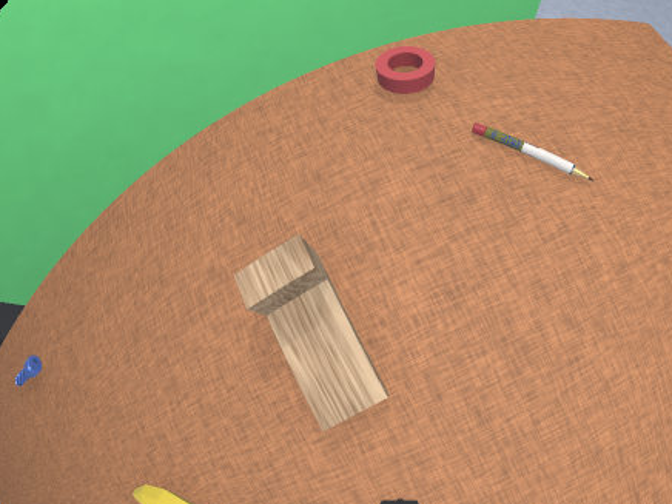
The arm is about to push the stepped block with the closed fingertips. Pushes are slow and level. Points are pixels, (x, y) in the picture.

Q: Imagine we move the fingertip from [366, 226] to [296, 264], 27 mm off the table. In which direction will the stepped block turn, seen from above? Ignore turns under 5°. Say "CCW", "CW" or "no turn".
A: CCW

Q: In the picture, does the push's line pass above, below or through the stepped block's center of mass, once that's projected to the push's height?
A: Above it

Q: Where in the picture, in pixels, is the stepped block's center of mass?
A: [306, 319]

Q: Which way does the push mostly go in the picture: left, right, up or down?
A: left
